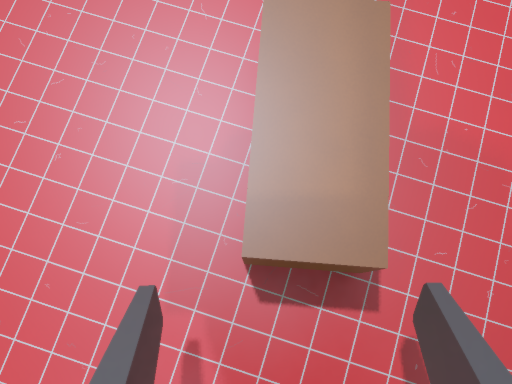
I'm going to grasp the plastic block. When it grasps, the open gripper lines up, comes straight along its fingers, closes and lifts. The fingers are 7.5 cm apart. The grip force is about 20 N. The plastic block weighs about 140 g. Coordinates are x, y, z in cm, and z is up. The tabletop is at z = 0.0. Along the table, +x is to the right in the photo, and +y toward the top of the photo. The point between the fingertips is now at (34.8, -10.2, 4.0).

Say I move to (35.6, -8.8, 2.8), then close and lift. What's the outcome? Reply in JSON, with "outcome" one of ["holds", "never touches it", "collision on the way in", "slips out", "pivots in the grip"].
{"outcome": "holds"}
